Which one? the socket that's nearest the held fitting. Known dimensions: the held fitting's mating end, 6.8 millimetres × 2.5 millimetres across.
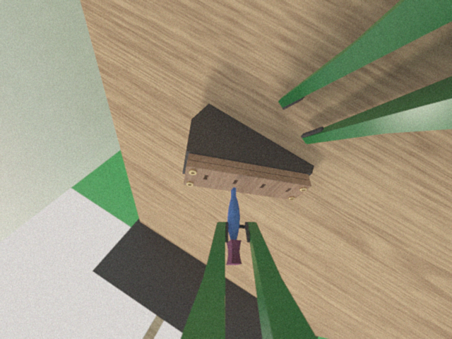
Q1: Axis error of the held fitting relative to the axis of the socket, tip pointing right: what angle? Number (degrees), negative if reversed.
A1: 1
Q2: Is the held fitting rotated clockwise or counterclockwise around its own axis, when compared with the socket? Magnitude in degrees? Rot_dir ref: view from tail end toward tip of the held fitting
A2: Hard to tell from this view: probably between 8° clockwise and 50° counterclockwise. A closer look or another angle would help.
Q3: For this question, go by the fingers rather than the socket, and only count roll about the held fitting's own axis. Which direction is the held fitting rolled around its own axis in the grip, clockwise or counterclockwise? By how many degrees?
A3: Unclear from this view: somewhere between 29° clockwise and 30° counterclockwise. A closer look or another angle would help.
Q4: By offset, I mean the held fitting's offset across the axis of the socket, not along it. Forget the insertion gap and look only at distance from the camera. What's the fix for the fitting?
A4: Move it away from the camera.
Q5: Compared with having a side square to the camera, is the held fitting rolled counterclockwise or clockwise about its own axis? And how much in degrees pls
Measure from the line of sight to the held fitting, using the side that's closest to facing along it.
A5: Hard to tell from this view: somewhere between 40° clockwise and 19° counterclockwise. A closer look or another angle would help.
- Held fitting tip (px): (233, 188)
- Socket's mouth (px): (235, 182)
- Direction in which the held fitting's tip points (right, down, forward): [0.02, -0.86, 0.51]
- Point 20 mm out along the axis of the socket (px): (235, 202)
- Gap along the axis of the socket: 8.5 mm
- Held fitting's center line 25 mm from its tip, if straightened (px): (233, 217)
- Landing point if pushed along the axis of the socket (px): (233, 180)
